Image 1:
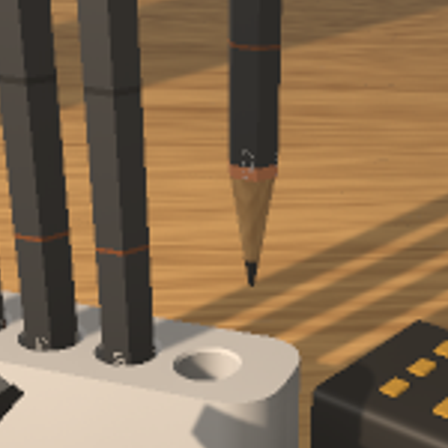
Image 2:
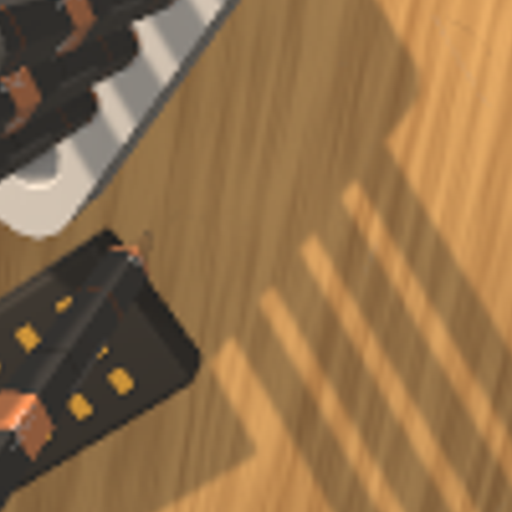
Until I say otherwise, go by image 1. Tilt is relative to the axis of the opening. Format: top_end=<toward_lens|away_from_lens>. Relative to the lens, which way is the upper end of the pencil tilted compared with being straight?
top_end=away_from_lens

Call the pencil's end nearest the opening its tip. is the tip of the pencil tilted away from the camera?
no

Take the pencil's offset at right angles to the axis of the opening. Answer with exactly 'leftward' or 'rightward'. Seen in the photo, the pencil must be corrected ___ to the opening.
leftward

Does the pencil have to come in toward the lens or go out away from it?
in

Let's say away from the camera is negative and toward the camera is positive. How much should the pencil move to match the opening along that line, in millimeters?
+26.4 mm
